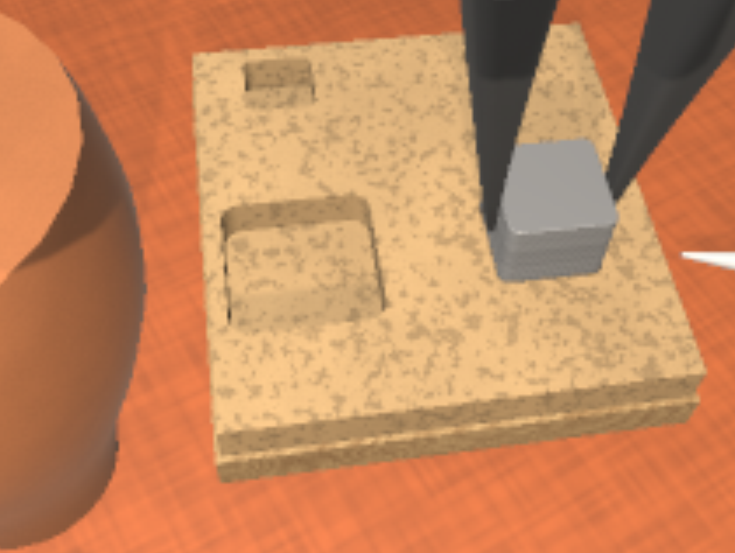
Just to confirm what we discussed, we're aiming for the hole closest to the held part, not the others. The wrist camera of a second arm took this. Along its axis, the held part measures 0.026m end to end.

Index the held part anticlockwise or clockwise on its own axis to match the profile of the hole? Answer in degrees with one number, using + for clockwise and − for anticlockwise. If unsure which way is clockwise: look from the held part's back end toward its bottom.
0
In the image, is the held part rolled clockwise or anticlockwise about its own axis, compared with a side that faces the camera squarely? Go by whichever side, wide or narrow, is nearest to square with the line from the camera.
Anticlockwise
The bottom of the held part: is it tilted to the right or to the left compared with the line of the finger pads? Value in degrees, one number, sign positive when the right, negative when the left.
0
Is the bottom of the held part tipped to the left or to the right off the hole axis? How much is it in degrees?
0°
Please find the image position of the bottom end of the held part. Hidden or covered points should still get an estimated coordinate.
x=539, y=235
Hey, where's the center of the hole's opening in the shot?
x=538, y=235
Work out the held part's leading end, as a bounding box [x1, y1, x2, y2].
[479, 191, 601, 283]
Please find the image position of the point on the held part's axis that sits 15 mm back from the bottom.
x=547, y=206
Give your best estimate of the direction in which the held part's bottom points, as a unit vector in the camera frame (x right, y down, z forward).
[-0.04, 0.56, 0.83]
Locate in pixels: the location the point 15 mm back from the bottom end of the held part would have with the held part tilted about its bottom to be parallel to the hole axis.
x=547, y=206
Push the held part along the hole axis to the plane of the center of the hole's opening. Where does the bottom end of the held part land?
x=539, y=235
